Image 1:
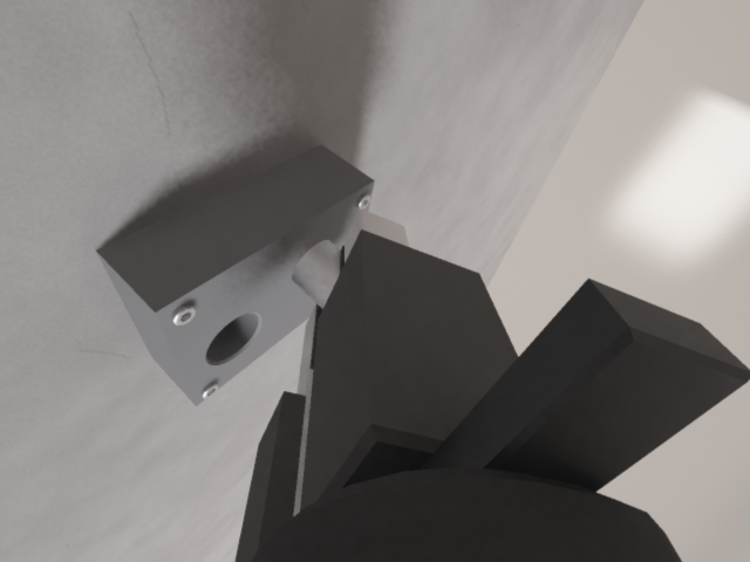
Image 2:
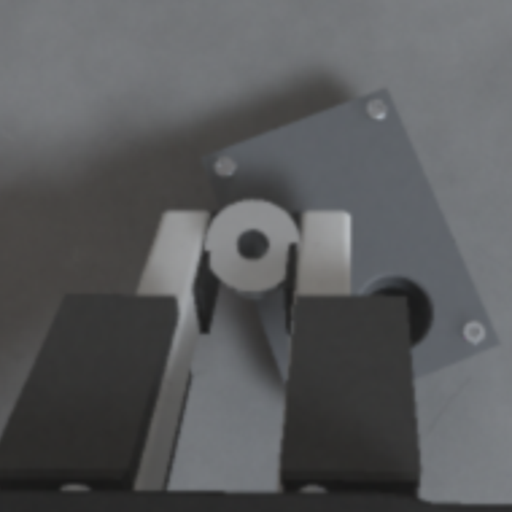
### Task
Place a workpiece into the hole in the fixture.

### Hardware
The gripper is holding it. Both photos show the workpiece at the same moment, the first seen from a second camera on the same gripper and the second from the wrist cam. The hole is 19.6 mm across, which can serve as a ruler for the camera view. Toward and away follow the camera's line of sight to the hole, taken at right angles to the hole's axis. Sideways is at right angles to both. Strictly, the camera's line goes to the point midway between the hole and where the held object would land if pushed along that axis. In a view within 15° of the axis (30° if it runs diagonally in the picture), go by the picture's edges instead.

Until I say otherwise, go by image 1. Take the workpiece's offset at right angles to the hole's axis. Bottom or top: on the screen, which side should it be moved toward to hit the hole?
bottom

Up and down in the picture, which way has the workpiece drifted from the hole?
Up

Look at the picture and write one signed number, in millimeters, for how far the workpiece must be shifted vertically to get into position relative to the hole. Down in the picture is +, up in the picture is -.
+31.9 mm

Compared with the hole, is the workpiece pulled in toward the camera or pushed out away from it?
Pulled in

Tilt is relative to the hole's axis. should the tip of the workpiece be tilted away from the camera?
yes

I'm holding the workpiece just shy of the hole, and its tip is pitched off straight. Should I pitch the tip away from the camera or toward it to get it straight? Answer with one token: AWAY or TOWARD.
AWAY
